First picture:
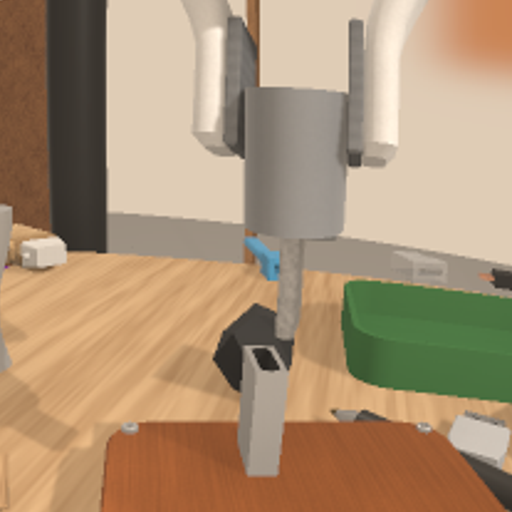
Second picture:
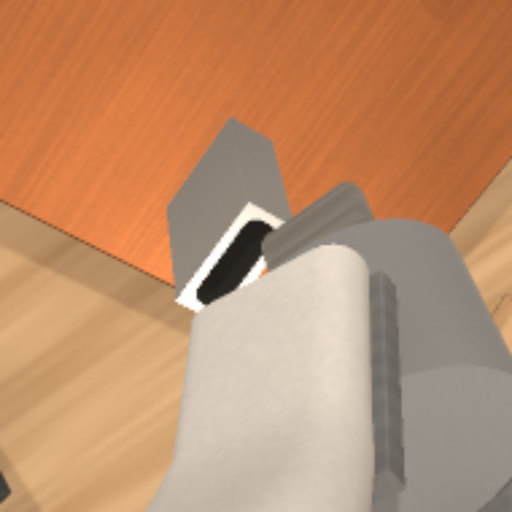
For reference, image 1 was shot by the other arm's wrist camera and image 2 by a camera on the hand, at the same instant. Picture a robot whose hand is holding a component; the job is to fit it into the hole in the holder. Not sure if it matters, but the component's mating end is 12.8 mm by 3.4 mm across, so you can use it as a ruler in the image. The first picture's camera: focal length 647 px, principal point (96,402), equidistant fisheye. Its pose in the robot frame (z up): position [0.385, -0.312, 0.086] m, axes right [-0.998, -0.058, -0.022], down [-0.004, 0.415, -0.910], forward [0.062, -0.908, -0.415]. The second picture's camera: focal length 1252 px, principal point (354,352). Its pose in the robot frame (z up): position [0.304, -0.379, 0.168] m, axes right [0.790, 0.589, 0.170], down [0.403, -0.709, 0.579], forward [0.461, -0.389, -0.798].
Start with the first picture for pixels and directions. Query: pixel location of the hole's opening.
(265,358)
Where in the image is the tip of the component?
(288,328)
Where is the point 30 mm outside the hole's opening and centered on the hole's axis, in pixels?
(274,216)
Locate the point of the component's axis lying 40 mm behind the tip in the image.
(296,106)
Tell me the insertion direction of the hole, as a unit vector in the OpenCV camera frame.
[0.02, 0.91, 0.41]
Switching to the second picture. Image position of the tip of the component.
(311,219)
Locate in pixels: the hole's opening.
(235,264)
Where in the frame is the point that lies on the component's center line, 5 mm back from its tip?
(319,242)
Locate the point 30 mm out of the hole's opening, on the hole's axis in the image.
(262,417)
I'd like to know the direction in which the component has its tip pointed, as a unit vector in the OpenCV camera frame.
[-0.19, -0.57, 0.80]
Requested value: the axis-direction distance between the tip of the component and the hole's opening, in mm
11.5 mm
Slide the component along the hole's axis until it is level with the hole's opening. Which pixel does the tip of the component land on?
(297,170)
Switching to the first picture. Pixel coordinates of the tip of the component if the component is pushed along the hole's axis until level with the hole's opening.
(282,385)
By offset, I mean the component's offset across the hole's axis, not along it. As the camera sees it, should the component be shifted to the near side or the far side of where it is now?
the far side
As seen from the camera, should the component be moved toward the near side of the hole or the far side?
far
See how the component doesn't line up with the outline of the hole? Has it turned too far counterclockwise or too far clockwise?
clockwise
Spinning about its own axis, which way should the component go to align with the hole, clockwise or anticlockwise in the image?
It should go anticlockwise.
